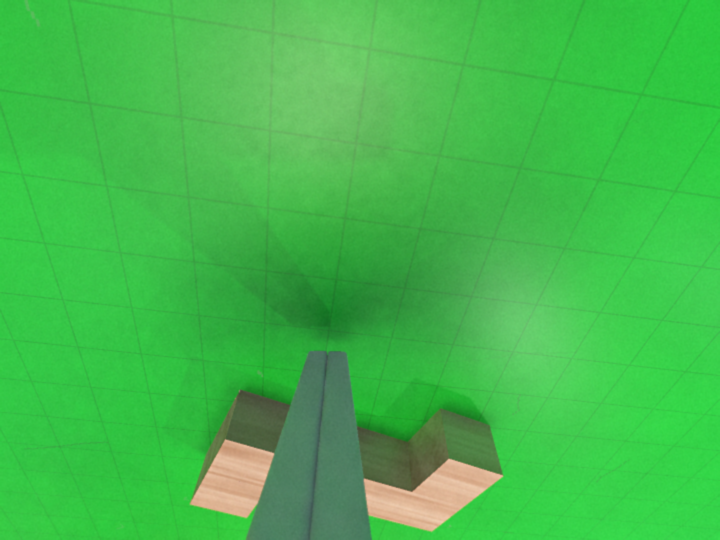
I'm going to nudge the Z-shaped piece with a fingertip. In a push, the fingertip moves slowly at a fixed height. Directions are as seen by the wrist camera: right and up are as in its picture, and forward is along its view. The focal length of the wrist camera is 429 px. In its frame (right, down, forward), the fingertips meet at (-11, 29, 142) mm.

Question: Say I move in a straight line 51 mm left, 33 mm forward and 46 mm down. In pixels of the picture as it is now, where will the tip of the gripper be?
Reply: (208, 454)

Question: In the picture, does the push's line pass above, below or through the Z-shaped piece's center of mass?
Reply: Above it

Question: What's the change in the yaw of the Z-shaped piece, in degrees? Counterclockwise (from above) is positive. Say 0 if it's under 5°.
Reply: 27
